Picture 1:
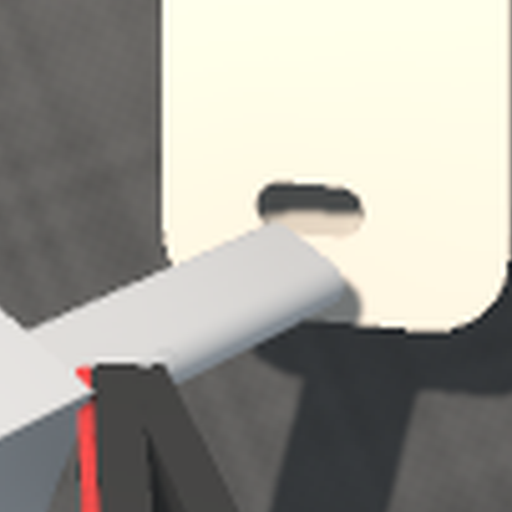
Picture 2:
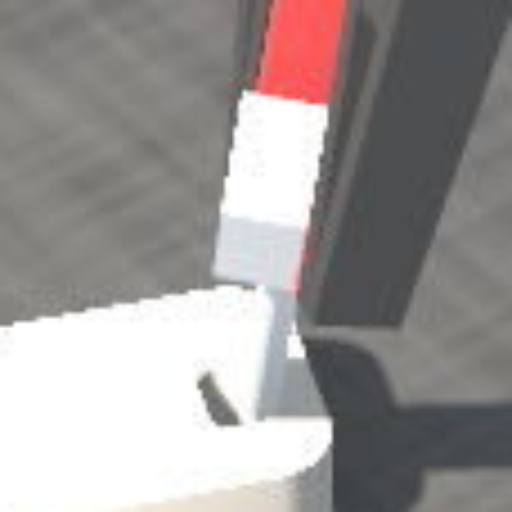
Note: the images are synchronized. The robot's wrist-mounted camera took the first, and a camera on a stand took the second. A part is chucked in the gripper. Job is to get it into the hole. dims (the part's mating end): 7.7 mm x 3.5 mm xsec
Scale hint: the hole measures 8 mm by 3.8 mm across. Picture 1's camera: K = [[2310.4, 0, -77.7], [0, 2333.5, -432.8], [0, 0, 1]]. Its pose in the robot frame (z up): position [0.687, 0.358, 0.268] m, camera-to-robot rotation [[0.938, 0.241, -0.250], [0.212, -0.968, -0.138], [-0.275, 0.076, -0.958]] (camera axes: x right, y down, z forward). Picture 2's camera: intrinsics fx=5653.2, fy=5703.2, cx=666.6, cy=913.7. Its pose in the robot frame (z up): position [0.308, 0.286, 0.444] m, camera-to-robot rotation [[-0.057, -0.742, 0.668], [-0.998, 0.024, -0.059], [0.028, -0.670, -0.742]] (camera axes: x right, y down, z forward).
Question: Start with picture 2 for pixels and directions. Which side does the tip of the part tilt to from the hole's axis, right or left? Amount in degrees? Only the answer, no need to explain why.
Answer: 4 degrees left

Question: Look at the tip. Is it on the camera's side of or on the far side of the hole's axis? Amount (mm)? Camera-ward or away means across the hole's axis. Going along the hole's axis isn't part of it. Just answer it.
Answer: 0.3 mm to the far side

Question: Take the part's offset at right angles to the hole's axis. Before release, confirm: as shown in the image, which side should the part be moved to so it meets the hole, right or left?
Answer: Left

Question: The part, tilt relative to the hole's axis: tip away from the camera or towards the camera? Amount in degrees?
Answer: 26 degrees away

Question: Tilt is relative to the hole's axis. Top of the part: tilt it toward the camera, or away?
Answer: Away

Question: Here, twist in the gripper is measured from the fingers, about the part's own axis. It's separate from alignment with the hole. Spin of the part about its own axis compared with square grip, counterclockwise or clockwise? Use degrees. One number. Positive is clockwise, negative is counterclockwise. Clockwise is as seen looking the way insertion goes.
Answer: 26

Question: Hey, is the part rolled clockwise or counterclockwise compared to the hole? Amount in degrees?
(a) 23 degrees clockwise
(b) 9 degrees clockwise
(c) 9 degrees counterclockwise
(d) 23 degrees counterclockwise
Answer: a
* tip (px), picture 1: (300, 263)
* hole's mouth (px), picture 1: (310, 209)
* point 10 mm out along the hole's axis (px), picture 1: (293, 258)
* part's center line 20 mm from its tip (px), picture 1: (138, 341)
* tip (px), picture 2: (262, 380)
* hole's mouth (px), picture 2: (224, 398)
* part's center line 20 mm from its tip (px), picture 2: (277, 293)
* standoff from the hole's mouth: 1.8 mm
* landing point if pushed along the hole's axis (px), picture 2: (263, 395)
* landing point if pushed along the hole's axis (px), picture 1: (303, 254)

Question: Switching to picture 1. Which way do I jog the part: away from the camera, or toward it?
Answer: toward
